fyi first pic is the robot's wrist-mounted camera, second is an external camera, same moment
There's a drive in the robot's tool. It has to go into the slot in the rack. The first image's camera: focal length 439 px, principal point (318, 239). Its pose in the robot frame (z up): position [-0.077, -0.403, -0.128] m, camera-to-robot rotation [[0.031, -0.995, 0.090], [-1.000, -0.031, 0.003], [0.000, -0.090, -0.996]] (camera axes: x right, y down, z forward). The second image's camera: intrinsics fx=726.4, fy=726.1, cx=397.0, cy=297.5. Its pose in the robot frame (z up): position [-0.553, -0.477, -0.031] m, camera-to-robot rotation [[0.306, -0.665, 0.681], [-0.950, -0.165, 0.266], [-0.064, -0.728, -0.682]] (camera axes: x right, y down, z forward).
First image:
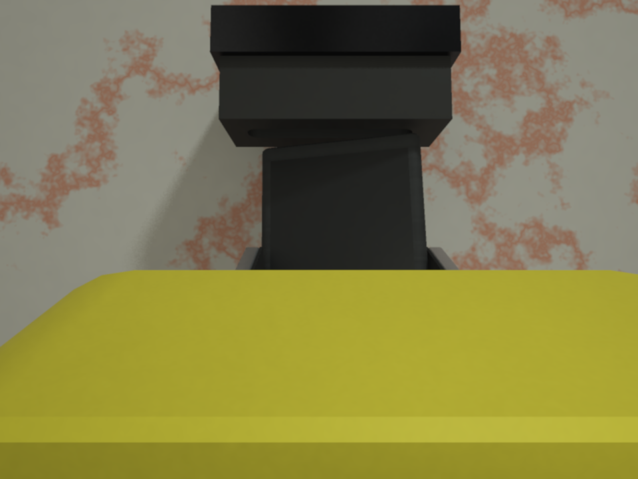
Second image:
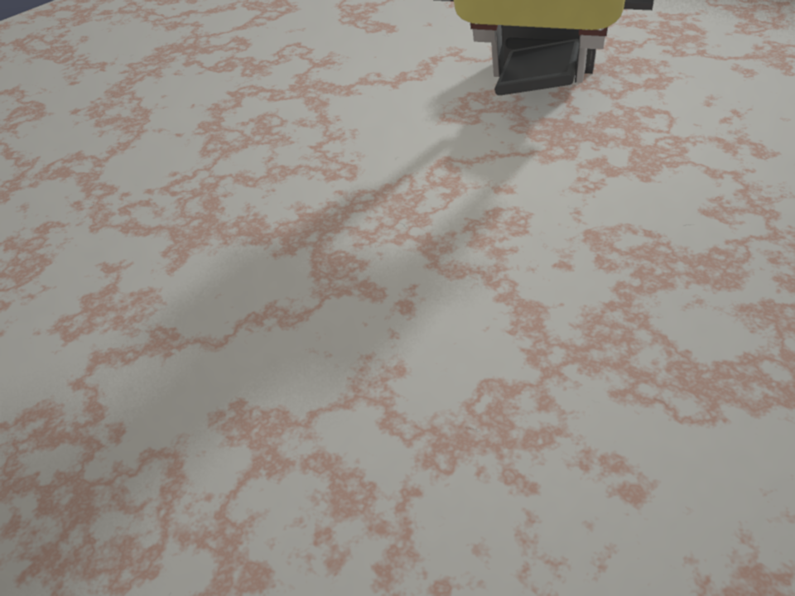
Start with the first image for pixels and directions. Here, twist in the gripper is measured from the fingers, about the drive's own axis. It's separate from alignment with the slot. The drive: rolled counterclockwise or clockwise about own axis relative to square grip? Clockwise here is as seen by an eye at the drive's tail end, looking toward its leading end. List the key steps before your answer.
Across its leading end, its midline runs from (266, 152) to (417, 136)
Square in the fingers, that would run from (262, 145) to (415, 143)
So it's rolled about 13° counterclockwise
So: counterclockwise
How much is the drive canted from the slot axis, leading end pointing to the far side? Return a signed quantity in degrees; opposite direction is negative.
5
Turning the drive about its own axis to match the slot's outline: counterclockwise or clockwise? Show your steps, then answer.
Across its leading end, its midline runs from (266, 152) to (417, 136)
Matched to the slot, that would run from (262, 145) to (415, 143)
So it's rolled about 13° counterclockwise
So: clockwise
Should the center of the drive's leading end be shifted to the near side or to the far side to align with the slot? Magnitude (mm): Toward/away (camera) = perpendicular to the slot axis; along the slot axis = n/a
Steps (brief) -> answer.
The first image: leading end at (338, 144), slot at (329, 133)
The second image: leading end at (544, 49), slot at (541, 45)
Let g be the gap along the axis, d the offset away from the first image's camera, and s the offset to the right in the first image
s ≈ 2.9 mm
In the first image it looks 3.6 mm out along the axis: 0.95 g + 0.32 d = 3.6
In the second image it looks 2.2 mm out along the axis: 0.42 g + 0.87 d - 0.24 s = 2.2
Solving: g = 3.2 mm, d = 1.8 mm
So: 1.8 mm to the near side
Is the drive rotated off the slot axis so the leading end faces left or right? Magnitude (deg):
1° left
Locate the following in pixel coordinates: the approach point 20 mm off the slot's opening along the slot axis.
(330, 193)
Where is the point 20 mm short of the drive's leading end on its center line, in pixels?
(340, 202)
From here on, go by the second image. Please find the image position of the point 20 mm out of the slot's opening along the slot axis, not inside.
(537, 56)
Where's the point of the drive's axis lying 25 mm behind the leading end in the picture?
(541, 61)
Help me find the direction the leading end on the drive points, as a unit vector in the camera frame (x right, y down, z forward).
[0.27, -0.60, 0.75]
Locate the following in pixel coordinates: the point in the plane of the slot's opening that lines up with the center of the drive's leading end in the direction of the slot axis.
(545, 47)
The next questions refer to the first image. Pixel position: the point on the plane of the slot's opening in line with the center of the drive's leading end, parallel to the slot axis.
(338, 135)
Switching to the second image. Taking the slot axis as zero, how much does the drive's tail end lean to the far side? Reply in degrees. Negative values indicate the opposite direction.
-5
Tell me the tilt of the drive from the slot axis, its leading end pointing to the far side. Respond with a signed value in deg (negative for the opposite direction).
5
